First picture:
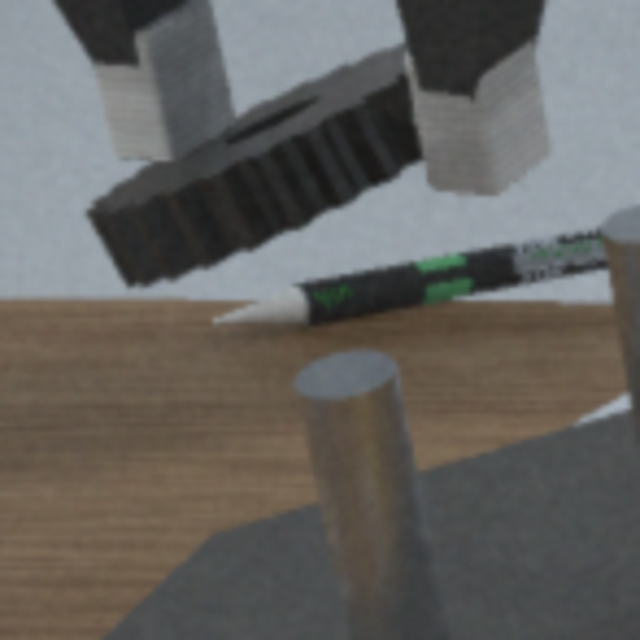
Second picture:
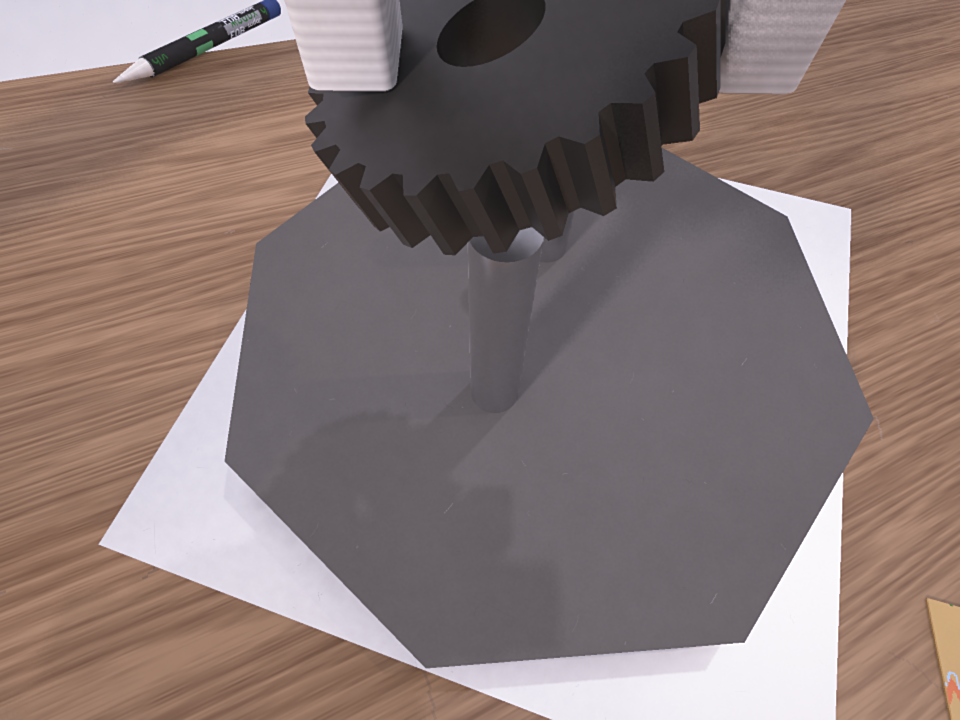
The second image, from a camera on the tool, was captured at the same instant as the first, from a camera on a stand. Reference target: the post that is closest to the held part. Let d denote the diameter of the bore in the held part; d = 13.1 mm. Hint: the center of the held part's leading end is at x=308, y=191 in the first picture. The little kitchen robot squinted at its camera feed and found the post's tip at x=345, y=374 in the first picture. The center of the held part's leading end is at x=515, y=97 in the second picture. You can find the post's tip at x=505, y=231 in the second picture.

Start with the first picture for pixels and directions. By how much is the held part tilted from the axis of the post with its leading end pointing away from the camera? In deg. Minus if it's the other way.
-14.2
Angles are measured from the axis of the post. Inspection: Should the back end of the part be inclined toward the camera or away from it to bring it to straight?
The back end should be inclined 14.2° toward the camera.
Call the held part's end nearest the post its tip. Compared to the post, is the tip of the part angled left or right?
Right.
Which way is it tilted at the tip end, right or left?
right
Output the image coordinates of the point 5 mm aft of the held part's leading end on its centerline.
x=289, y=156
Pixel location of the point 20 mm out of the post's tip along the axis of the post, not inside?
x=316, y=232
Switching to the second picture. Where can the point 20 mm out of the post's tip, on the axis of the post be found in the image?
x=512, y=133
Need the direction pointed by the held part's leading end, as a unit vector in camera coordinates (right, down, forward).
[0.35, 0.45, 0.82]
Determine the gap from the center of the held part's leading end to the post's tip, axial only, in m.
0.0255 m
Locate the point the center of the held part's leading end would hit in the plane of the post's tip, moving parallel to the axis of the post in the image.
x=506, y=231
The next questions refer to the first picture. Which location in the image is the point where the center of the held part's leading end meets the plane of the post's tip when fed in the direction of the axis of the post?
x=346, y=374
